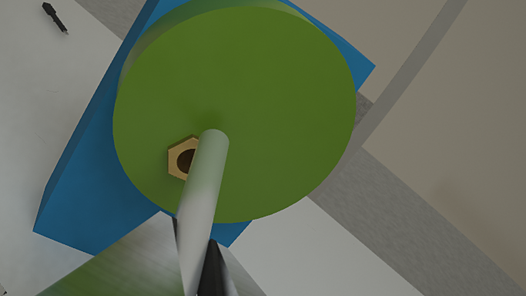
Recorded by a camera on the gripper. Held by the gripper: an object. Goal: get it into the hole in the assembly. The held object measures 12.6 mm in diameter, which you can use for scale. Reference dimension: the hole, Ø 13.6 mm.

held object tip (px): (213, 141)
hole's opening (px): (192, 161)
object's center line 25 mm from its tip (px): (203, 180)
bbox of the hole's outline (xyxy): [176, 148, 207, 174]
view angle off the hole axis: 35.3°
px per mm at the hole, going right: 2.3
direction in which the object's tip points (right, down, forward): [0.20, -0.49, 0.85]
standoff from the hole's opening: 4.6 mm
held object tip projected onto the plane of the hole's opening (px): (212, 136)
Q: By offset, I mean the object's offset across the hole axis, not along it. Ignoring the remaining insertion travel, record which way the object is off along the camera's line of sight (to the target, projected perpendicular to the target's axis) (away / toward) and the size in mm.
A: Toward, 11.0 mm
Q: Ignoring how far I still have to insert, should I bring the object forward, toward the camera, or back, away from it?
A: I should bring it back.
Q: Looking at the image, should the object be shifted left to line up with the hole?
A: Yes
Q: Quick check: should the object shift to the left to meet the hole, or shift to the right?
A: It should shift to the left.
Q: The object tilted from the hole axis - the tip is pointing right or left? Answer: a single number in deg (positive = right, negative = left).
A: 16.0
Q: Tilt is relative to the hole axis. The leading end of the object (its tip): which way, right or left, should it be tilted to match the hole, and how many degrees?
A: Left, 16.0°
